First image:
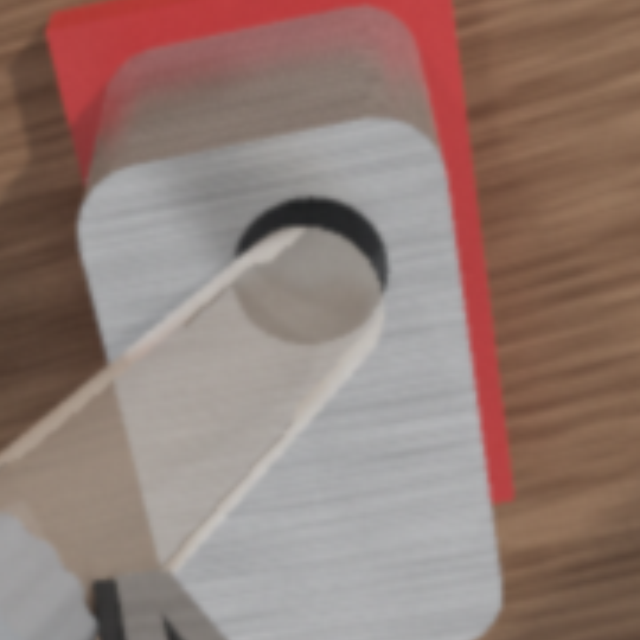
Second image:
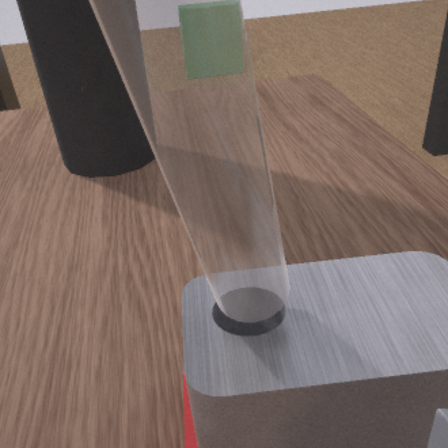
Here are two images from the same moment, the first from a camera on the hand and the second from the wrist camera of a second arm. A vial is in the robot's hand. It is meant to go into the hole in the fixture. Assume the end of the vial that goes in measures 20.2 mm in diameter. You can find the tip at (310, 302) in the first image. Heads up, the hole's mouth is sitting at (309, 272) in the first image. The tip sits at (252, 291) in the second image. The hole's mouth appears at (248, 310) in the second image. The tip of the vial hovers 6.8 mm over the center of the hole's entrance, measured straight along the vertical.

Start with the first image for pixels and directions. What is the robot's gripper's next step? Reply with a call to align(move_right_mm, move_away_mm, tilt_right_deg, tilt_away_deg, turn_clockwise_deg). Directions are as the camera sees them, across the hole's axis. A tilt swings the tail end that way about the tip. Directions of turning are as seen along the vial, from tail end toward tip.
align(0.1, -1.3, 18, 8, 0)
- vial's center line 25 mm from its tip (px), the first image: (246, 363)
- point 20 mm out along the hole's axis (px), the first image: (312, 336)
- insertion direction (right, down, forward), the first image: [0.05, -0.58, 0.81]
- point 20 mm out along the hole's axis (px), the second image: (245, 251)
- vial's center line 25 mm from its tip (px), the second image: (235, 233)
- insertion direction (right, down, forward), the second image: [0.06, 0.78, 0.62]
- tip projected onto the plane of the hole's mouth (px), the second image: (253, 310)
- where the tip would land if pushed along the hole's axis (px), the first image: (309, 281)
